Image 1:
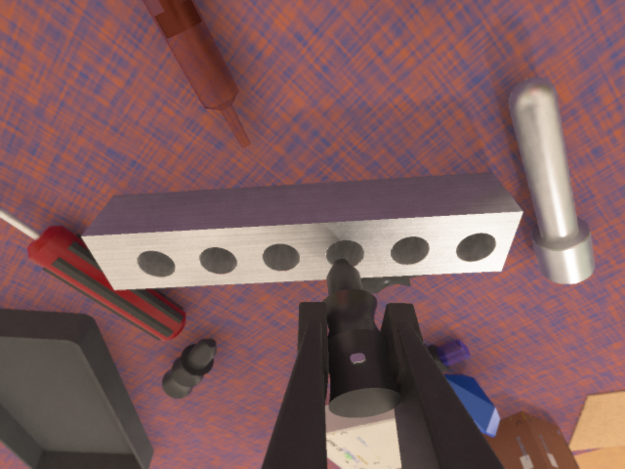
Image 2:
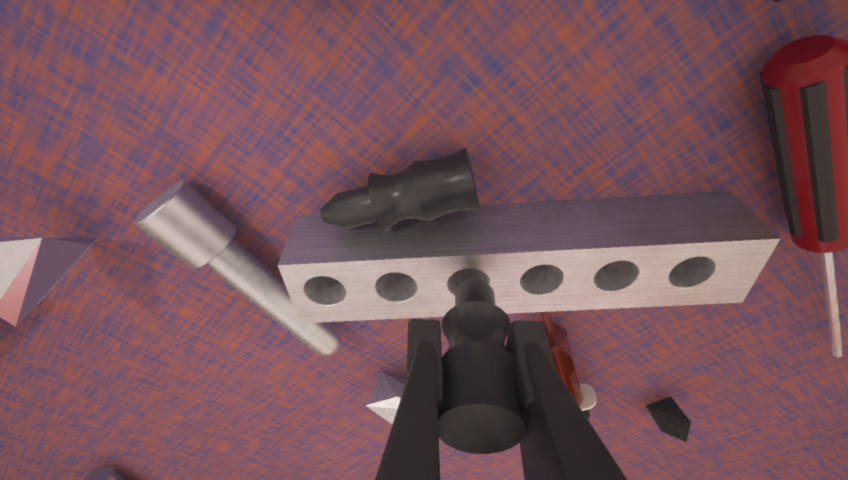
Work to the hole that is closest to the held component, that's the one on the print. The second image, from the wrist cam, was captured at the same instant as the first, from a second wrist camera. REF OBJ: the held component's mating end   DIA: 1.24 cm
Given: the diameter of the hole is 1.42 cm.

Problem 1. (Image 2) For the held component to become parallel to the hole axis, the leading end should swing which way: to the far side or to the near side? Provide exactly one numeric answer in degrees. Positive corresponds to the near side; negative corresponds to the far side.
5
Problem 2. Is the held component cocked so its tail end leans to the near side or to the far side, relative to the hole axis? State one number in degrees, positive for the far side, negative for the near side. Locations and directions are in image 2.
-5
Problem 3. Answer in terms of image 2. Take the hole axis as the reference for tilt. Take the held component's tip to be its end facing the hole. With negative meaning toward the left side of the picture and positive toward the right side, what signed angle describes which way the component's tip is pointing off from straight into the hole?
+3°
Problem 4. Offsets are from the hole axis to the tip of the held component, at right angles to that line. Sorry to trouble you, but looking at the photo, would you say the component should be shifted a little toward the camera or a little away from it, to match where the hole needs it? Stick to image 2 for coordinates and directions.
away
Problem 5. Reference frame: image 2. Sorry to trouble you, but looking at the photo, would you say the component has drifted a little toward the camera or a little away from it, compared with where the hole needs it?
toward
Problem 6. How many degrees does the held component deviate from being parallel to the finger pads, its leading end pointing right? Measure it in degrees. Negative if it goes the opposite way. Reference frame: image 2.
4
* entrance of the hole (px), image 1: (345, 254)
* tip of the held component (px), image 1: (340, 263)
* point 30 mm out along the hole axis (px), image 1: (351, 319)
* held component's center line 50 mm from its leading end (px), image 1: (363, 396)
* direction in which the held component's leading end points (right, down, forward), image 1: [-0.07, -0.69, 0.72]
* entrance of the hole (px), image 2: (468, 284)
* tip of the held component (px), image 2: (474, 281)
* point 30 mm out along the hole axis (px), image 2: (477, 360)
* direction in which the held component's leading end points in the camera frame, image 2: [0.07, -0.57, 0.82]
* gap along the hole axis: 1.7 mm
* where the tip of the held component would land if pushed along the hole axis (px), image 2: (473, 277)
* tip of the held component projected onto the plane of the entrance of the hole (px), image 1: (340, 260)
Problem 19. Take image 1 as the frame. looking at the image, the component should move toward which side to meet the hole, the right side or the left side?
the right side
